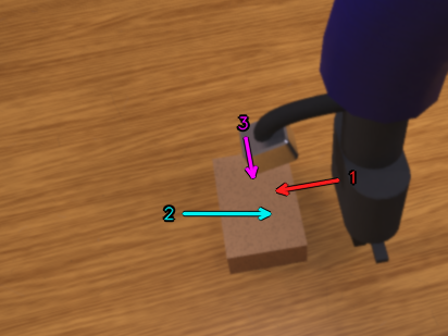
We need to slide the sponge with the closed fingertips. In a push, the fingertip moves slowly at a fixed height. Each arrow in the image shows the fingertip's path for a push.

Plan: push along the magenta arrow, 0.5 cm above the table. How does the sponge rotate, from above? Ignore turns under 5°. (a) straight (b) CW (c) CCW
a
